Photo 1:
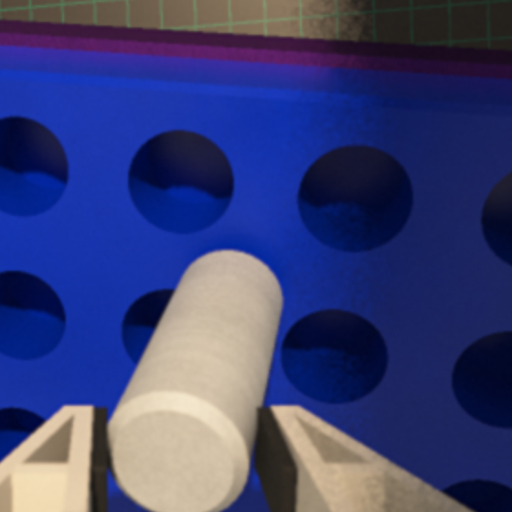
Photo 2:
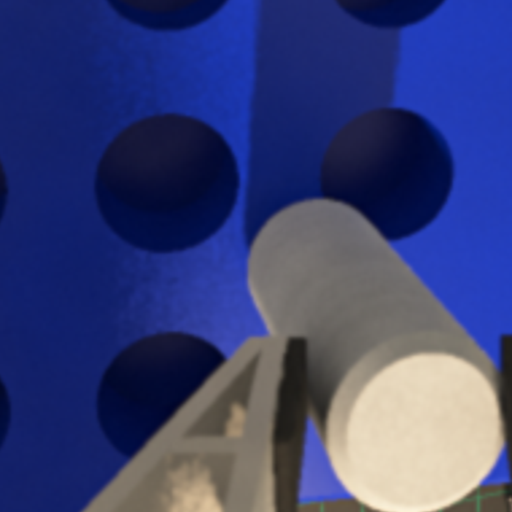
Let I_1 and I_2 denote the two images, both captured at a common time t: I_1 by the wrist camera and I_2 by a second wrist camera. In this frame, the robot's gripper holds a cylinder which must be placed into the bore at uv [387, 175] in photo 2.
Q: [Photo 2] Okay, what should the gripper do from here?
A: Move the cylinder 12.4 mm right and 12.0 mm toward the top of the picture. Then guide it straight in.
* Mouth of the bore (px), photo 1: (170, 335)
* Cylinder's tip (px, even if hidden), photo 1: (230, 295)
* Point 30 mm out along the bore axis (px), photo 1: (143, 406)
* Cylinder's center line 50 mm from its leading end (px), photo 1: (185, 426)
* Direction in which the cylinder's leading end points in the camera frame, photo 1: [0.26, -0.33, 0.91]
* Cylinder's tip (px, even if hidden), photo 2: (313, 263)
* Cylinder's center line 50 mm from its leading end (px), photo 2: (400, 393)
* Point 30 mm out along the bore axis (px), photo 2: (437, 231)
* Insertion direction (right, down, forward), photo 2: [-0.23, -0.12, 0.97]
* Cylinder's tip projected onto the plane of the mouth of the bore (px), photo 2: (309, 255)
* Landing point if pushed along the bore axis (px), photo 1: (232, 289)
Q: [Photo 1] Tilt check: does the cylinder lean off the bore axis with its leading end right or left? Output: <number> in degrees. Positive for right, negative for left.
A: 2
